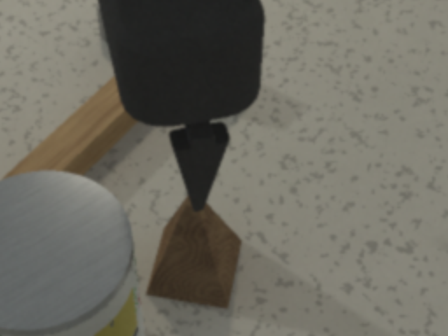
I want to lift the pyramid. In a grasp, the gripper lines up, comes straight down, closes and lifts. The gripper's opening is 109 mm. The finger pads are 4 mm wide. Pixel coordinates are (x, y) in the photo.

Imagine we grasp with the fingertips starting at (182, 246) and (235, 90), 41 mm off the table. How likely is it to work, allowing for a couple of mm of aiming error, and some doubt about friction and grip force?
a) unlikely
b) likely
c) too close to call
b
